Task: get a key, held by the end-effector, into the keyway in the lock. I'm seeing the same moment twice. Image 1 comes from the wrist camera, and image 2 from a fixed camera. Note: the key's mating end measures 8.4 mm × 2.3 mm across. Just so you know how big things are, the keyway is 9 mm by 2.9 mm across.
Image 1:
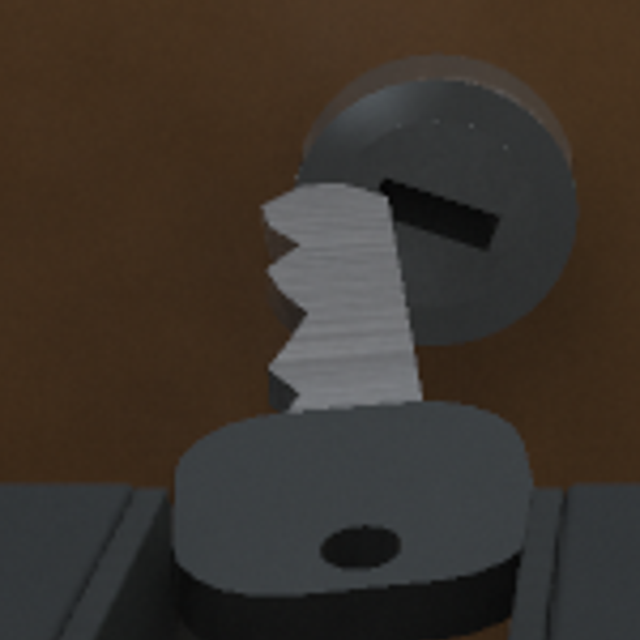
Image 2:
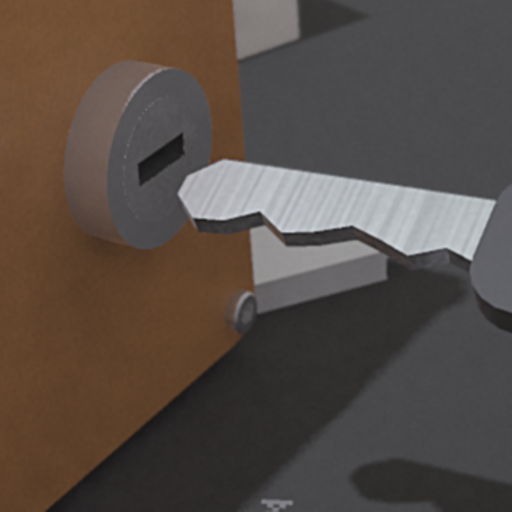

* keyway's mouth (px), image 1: (435, 214)
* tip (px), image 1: (322, 199)
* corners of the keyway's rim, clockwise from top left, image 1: (383, 177), (501, 216), (487, 251), (369, 212)
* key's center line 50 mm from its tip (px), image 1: (365, 607)
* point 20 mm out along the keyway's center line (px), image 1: (430, 329)
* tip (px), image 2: (185, 192)
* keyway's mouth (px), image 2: (161, 159)
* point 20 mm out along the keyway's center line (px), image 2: (316, 193)
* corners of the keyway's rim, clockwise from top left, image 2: (136, 163), (182, 131), (184, 154), (139, 187)
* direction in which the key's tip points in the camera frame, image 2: [-0.85, -0.12, 0.51]
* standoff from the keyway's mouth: 0.0093 m
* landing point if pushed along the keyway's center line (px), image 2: (114, 175)
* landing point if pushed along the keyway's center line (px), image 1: (330, 153)
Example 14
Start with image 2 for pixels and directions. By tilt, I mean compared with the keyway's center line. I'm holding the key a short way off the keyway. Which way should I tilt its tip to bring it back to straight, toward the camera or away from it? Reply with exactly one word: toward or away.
away
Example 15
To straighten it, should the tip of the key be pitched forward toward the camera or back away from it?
The tip should be pitched back away from the camera.
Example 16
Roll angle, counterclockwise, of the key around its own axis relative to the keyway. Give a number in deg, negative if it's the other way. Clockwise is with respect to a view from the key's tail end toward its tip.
22
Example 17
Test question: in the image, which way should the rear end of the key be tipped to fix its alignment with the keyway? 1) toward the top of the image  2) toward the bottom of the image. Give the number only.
2
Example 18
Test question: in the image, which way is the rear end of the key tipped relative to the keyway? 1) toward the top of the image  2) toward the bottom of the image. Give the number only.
1
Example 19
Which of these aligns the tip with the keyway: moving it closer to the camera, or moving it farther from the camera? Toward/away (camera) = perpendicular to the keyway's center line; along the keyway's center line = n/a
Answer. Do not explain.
farther
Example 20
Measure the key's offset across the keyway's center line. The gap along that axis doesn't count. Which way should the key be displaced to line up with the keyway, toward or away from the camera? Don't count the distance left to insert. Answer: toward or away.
away
